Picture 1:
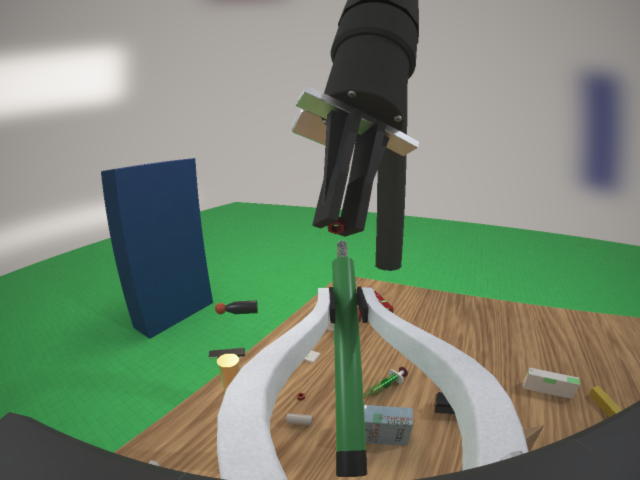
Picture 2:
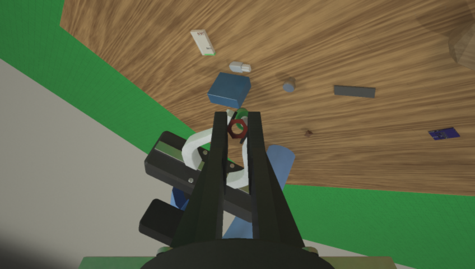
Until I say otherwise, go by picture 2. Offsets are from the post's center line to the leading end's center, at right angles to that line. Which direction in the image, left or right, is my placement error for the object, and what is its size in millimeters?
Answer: Left, 4.7 mm
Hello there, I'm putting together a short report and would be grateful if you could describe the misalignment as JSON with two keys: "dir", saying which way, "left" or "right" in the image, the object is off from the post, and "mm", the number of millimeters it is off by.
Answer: {"dir": "left", "mm": 4.7}
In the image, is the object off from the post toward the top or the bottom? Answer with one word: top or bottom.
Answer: bottom
